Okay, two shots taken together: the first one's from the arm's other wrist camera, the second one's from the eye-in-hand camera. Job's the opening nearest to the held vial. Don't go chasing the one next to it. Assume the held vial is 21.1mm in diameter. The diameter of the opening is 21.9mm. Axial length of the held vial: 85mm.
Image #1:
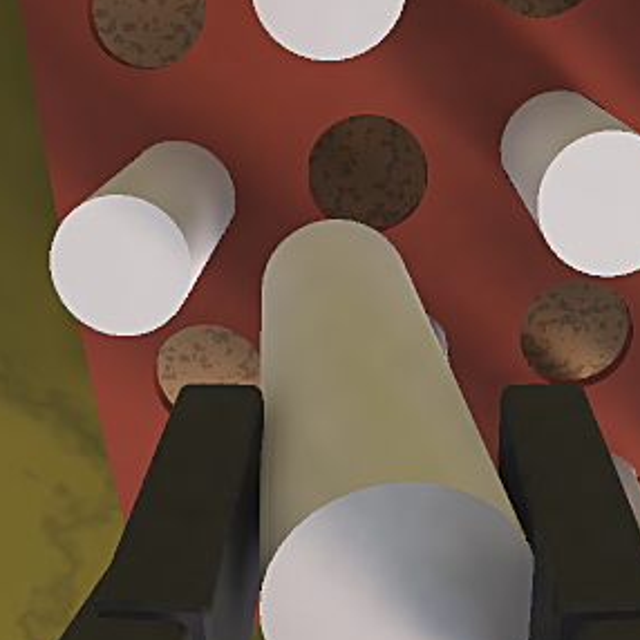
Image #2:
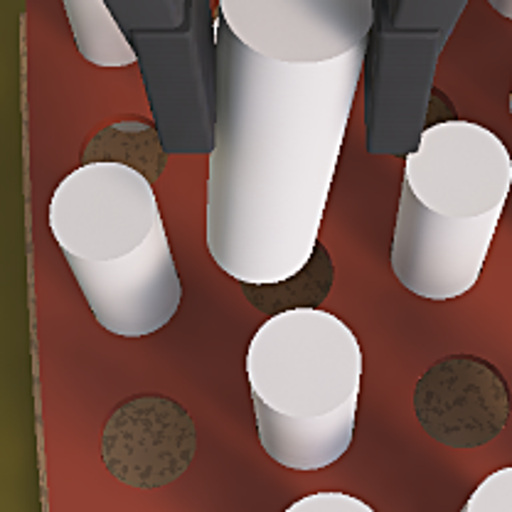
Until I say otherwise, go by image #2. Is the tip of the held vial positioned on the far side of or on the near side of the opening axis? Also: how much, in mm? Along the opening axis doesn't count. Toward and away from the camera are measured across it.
8.2 mm to the near side
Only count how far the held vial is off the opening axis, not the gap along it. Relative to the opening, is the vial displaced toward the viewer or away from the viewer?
Toward the viewer
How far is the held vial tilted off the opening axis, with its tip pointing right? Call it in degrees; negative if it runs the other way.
-5.5
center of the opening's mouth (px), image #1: (367,174)
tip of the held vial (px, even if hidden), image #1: (335,289)
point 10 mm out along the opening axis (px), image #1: (366,184)
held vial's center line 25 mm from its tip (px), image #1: (346,345)
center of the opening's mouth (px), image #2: (286,272)
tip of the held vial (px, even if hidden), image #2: (260,234)
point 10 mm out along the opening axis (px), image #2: (285,257)
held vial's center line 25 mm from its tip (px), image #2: (268,181)
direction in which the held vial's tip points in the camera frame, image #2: [-0.11, 0.39, 0.91]
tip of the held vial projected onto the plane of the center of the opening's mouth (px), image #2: (267,307)
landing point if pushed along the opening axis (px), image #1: (344,220)
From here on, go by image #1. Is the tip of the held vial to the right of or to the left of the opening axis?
left
